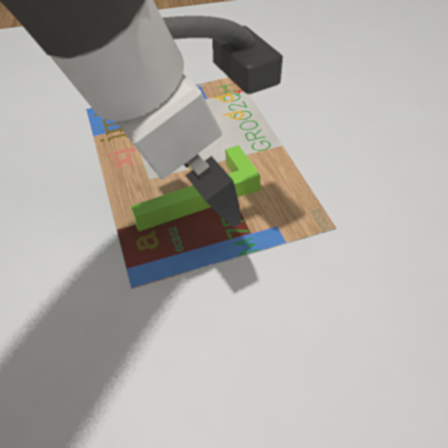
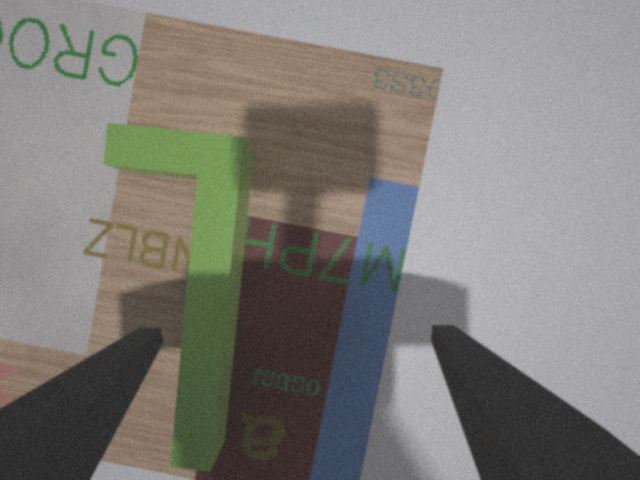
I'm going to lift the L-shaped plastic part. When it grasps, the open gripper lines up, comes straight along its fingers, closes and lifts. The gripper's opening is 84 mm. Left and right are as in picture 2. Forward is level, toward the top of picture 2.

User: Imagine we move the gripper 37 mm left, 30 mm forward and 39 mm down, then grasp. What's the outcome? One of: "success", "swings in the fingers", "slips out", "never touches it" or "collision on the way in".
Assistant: success

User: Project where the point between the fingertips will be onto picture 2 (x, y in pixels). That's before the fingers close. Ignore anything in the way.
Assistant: (215, 233)

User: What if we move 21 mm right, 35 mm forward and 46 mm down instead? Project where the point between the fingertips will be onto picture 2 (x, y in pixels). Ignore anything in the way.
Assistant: (353, 223)

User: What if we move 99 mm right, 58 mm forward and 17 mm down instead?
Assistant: (581, 155)
